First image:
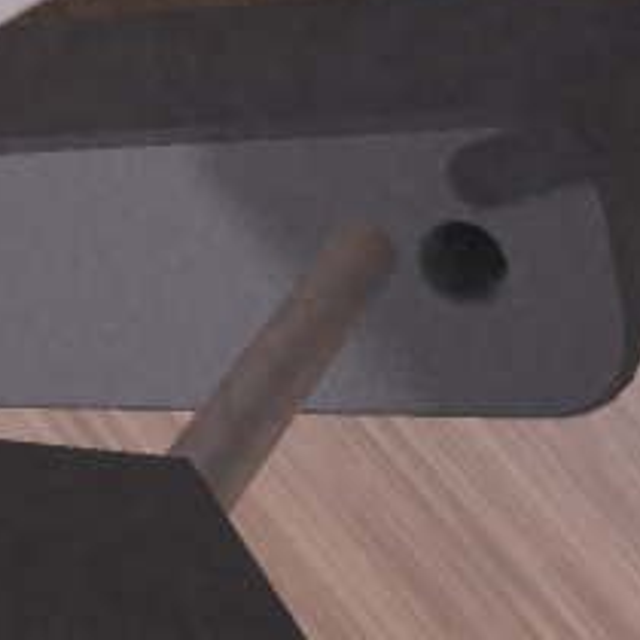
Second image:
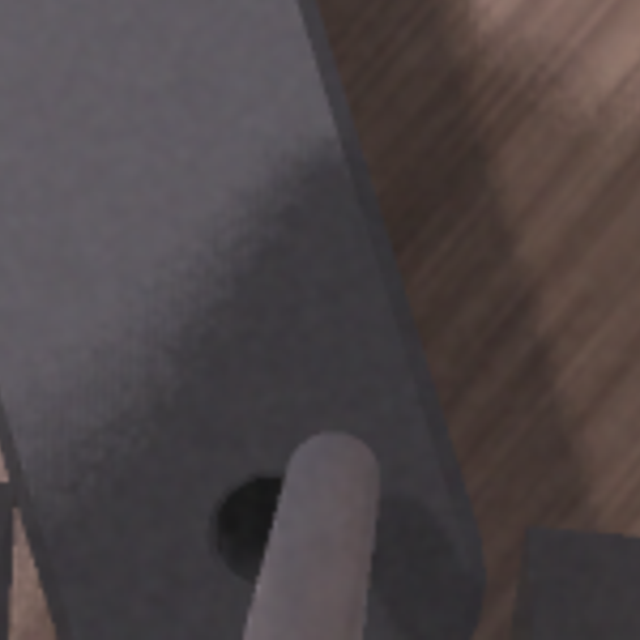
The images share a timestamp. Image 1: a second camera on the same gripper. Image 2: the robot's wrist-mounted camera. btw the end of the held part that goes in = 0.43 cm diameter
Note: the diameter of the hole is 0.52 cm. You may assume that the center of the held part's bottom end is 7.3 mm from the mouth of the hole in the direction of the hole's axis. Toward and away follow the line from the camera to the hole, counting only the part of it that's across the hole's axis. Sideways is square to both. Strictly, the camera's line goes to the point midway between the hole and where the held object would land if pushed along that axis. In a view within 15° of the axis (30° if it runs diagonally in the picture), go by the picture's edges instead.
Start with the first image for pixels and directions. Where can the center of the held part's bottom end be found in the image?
(363, 253)
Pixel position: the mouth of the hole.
(463, 263)
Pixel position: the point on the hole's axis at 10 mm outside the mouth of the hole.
(413, 334)
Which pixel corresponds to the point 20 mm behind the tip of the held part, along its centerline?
(226, 442)
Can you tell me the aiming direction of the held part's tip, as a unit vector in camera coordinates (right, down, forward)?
[0.45, -0.35, 0.82]
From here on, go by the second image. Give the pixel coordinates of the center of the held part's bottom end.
(333, 480)
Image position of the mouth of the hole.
(268, 533)
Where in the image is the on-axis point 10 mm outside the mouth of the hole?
(272, 595)
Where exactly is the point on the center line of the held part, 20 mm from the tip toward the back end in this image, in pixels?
(308, 610)
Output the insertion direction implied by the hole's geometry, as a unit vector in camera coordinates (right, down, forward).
[-0.09, 0.05, 1.00]
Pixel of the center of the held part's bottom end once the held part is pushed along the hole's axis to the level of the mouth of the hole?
(327, 441)
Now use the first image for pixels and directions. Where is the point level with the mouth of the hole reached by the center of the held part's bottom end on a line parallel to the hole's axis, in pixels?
(402, 205)
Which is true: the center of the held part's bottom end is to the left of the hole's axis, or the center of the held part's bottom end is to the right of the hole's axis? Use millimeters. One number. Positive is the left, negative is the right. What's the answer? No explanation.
5.1
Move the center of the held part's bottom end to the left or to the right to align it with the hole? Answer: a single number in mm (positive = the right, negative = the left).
5.1
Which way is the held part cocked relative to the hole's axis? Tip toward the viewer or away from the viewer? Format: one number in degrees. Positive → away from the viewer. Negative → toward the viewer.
-5
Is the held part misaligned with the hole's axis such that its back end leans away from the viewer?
Yes
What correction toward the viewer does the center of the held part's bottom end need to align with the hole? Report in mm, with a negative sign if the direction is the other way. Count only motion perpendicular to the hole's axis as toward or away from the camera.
-0.6
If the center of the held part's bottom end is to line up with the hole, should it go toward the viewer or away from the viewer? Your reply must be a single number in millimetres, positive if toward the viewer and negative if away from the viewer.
-0.6
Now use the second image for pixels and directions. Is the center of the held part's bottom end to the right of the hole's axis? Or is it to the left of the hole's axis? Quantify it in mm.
Right, 2.8 mm
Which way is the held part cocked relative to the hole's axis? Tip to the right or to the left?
Right
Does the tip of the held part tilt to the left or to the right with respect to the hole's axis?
Right
